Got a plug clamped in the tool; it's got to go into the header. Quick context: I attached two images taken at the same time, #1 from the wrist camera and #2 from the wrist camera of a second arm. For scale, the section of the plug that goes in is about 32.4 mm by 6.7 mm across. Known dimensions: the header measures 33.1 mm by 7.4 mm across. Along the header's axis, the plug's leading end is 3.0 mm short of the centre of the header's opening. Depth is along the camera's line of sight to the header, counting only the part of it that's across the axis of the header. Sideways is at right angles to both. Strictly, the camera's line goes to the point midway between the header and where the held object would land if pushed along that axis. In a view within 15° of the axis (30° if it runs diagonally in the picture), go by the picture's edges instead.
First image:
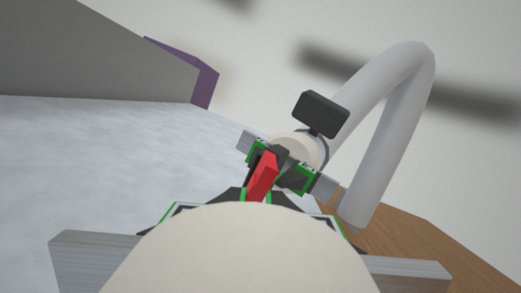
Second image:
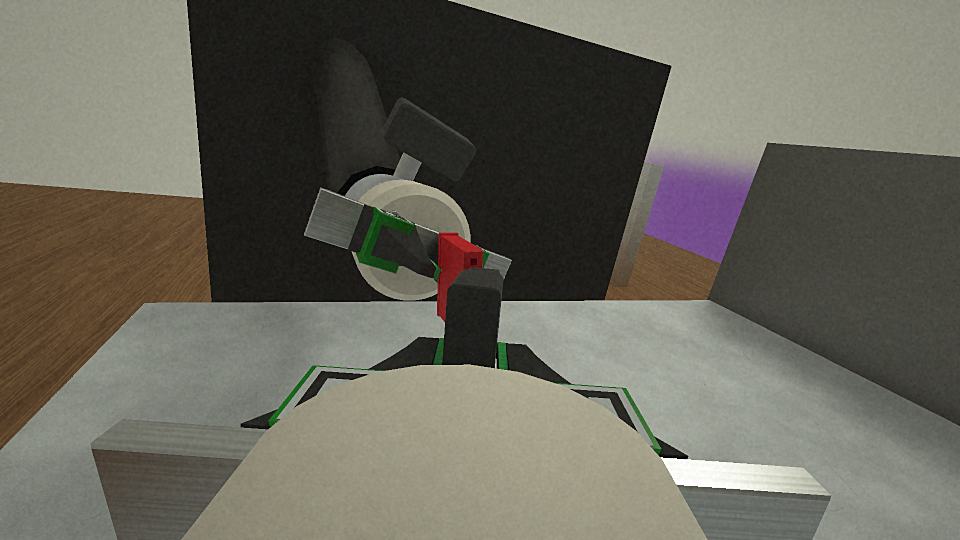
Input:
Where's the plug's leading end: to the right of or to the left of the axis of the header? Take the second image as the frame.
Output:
Left
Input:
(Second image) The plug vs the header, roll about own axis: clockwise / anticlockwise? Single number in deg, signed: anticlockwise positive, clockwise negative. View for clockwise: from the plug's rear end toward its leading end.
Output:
-3
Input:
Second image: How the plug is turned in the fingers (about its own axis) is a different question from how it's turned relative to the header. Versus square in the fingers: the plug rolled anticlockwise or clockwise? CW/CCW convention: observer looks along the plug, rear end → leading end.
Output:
Clockwise
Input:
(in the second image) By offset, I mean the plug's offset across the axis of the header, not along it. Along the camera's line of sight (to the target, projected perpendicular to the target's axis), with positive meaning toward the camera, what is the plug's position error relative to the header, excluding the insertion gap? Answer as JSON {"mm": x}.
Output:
{"mm": 5.5}
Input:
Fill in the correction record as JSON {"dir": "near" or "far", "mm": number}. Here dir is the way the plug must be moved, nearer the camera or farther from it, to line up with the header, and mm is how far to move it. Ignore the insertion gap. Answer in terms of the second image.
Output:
{"dir": "far", "mm": 5.5}
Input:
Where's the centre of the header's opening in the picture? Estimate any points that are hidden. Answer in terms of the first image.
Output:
[253, 178]
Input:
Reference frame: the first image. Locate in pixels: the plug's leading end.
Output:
[258, 173]
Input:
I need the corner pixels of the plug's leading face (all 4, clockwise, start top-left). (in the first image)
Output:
[265, 149], [275, 154], [252, 196], [243, 192]
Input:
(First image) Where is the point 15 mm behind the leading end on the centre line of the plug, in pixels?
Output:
[258, 184]
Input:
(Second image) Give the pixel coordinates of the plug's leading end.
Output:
[471, 298]
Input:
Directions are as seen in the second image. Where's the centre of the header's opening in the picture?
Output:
[480, 321]
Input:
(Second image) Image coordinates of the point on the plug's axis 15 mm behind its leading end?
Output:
[457, 284]
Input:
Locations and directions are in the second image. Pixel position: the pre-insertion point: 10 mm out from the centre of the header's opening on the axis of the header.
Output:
[482, 312]
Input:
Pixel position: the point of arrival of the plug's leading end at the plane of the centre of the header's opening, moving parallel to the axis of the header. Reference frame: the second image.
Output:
[470, 300]
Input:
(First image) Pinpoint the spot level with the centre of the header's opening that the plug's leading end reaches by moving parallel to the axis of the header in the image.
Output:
[261, 172]
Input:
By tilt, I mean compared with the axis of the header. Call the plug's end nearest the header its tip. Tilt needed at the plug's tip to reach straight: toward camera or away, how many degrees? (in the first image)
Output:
Toward, 20°
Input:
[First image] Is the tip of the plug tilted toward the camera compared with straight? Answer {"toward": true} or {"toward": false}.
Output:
{"toward": false}
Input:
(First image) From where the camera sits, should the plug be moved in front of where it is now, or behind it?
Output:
behind
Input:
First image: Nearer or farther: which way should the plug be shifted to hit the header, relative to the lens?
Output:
Farther
